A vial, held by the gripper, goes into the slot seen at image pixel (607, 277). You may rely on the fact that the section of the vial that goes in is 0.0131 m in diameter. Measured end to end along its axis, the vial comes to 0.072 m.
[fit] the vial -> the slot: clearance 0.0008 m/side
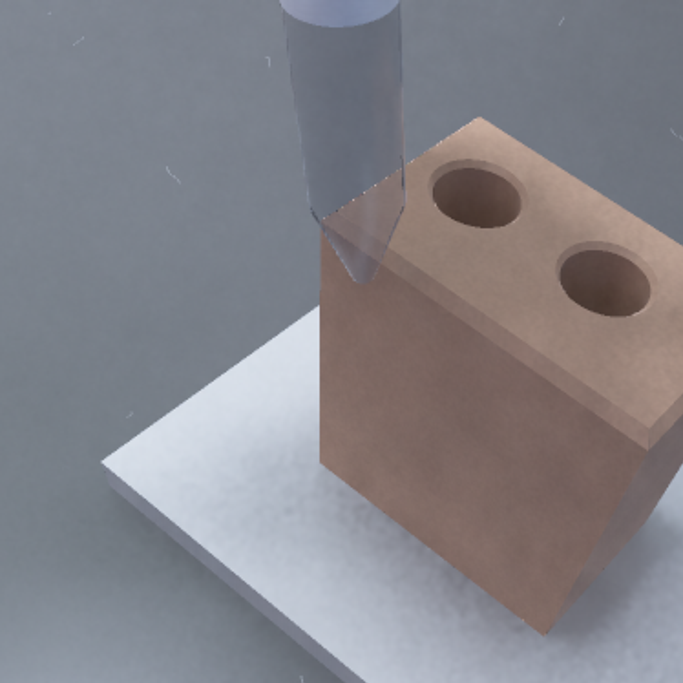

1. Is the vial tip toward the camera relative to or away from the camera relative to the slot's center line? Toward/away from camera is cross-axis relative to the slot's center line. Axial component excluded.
toward

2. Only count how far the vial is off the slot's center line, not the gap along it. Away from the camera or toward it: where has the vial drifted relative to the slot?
Toward it

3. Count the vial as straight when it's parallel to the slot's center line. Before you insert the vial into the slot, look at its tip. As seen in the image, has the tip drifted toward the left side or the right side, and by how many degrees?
The right side, 7 degrees

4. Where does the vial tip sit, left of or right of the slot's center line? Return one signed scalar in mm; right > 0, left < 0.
-35.9

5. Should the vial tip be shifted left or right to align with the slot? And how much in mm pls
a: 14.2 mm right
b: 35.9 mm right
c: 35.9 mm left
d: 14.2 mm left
b
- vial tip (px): (363, 276)
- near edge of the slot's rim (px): (602, 310)
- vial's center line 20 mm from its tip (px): (352, 138)
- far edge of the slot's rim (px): (611, 246)
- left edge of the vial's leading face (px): (352, 274)
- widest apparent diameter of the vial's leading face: 22 px
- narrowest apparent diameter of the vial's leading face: 15 px
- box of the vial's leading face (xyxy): [352, 268, 374, 283]
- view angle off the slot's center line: 53 degrees
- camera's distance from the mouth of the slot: 14.3 cm
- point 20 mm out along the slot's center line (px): (655, 152)

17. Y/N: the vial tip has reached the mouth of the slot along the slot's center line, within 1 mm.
yes
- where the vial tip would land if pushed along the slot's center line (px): (363, 278)
